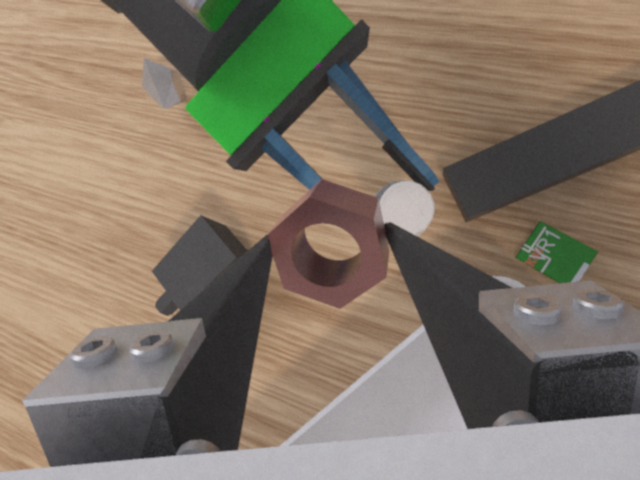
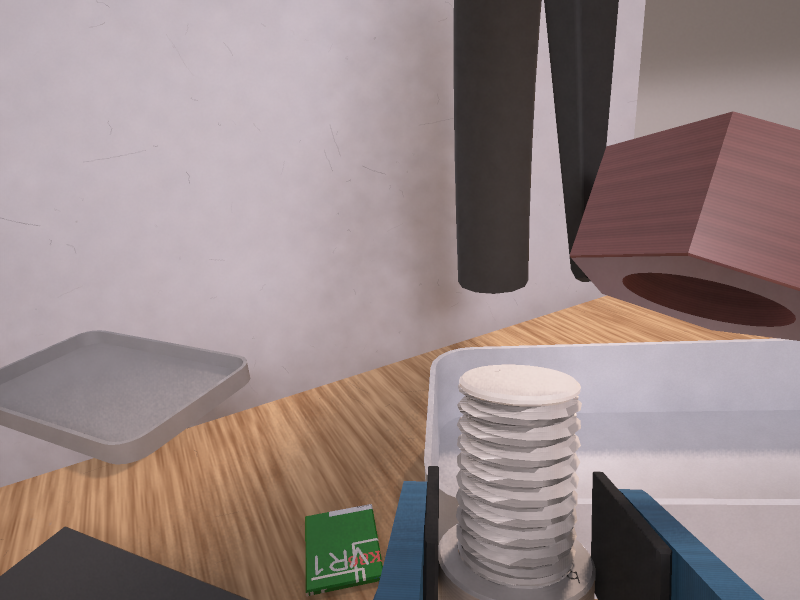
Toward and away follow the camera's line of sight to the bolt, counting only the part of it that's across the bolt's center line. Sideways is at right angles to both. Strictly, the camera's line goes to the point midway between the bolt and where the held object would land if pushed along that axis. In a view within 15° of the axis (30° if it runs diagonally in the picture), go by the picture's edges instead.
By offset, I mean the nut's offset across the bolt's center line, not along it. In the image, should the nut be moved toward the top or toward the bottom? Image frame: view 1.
Top
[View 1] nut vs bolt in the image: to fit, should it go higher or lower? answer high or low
high
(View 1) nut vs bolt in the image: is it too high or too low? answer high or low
low
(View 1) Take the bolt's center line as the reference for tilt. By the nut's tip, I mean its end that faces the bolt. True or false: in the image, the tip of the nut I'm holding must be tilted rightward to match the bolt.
False
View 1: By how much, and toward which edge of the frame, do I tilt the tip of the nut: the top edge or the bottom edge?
23° toward the bottom edge
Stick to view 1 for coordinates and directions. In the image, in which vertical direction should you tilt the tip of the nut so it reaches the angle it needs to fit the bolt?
Down
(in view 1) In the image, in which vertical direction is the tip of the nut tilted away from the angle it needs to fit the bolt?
Up
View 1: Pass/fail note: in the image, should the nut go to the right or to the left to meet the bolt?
To the right
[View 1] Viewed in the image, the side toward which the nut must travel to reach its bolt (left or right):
Right
